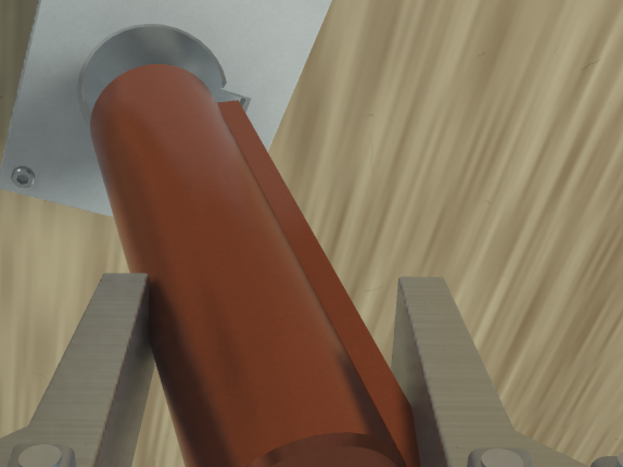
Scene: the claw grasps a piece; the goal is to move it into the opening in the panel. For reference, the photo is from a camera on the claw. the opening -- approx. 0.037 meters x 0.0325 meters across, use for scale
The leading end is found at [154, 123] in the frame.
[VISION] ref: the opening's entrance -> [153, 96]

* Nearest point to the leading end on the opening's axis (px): [154, 122]
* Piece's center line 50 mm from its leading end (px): [206, 251]
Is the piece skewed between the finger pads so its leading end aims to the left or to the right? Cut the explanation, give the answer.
Left
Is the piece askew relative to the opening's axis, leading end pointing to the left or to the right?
Left
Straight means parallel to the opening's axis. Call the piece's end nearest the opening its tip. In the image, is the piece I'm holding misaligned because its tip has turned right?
No
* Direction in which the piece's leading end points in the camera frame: [-0.29, -0.62, 0.73]
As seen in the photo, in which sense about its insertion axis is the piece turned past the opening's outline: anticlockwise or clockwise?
anticlockwise
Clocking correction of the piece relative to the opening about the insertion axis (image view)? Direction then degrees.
CW 21 deg
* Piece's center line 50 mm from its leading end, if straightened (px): [159, 255]
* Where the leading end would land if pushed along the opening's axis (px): [153, 96]
